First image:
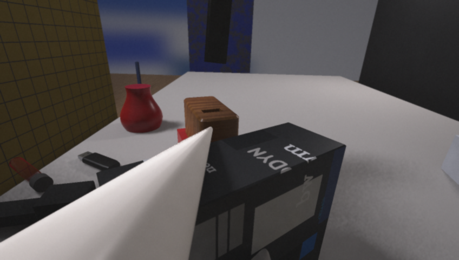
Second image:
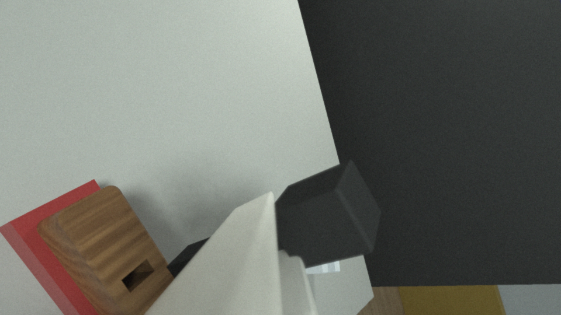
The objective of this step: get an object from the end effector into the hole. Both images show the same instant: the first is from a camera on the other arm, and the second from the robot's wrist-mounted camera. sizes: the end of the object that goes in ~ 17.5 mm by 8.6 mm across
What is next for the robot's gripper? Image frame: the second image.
Swing the object's tail end 8° toward the bottom of the picture and 3° toward the viewer, pivoting on its leading end. Move the object 5 mm toward the bottom of the picture and 2 mm toward the viewer. Then slide it straight in.
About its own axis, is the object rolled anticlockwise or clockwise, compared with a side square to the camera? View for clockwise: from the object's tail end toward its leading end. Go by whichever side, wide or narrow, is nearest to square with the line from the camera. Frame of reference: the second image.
Anticlockwise
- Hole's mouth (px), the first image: [211, 110]
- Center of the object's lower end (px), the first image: [215, 62]
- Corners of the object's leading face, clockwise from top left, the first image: [204, 61], [206, 61], [226, 64], [222, 63]
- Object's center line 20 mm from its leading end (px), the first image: [217, 38]
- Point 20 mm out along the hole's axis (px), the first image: [211, 88]
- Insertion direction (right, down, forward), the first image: [-0.02, 0.92, 0.38]
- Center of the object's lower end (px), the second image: [182, 262]
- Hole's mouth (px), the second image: [138, 275]
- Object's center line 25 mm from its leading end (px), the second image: [213, 251]
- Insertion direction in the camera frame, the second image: [-0.76, 0.25, 0.60]
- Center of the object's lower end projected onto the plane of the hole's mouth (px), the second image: [141, 266]
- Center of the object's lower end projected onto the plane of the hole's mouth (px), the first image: [215, 109]
